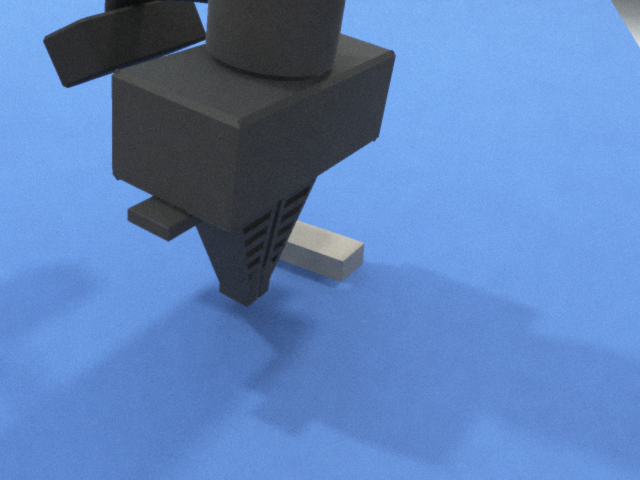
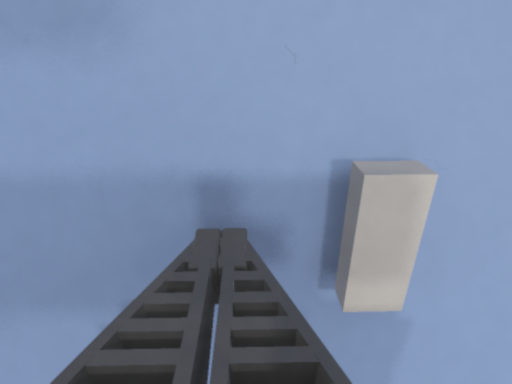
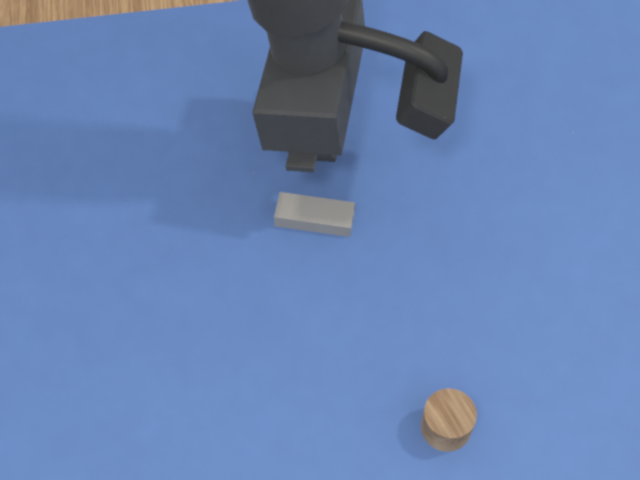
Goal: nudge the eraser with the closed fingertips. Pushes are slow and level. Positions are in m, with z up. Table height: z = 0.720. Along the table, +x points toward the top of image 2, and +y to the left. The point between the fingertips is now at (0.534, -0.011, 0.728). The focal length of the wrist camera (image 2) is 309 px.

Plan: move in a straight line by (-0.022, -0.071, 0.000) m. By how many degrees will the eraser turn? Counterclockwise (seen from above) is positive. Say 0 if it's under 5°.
50

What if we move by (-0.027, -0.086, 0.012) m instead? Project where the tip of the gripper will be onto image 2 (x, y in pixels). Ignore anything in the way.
(459, 325)

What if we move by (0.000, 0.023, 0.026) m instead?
(132, 301)

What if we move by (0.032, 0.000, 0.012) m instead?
(214, 177)

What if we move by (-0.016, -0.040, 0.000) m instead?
(328, 280)
